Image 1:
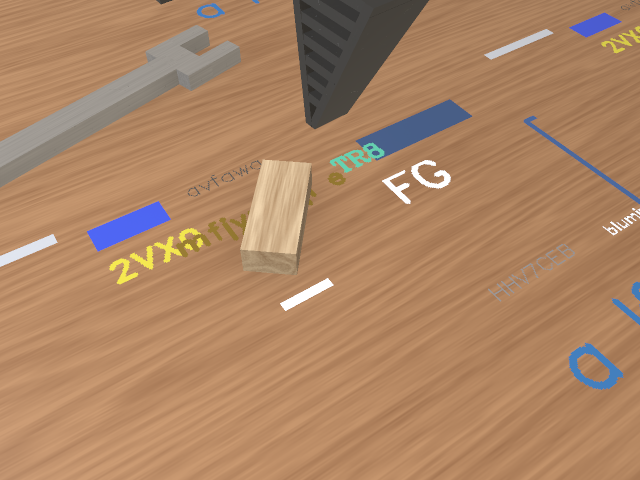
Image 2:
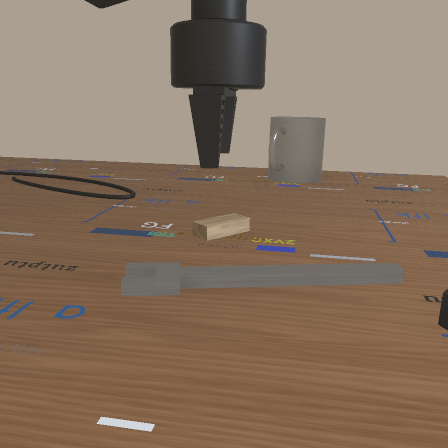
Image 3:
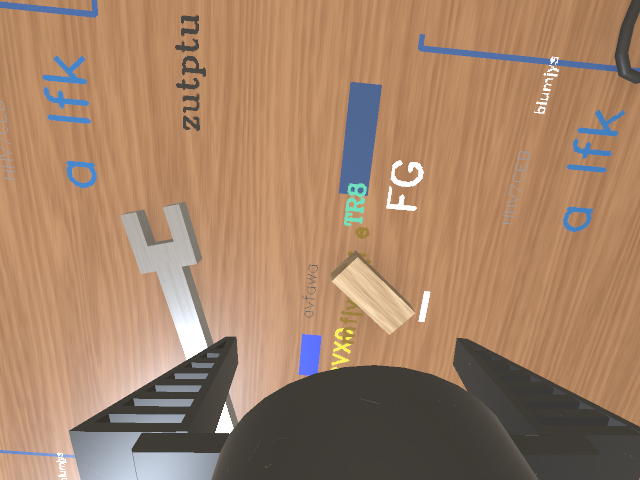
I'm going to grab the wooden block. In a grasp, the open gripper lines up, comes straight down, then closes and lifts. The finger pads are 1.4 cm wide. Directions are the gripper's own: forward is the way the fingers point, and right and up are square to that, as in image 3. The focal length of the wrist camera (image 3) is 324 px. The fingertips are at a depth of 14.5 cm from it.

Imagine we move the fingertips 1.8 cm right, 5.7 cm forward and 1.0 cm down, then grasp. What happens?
The fingers miss it, and close on air.

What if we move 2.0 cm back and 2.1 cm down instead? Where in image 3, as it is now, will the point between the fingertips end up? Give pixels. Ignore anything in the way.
(348, 424)

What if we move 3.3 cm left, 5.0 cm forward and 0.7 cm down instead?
(284, 309)
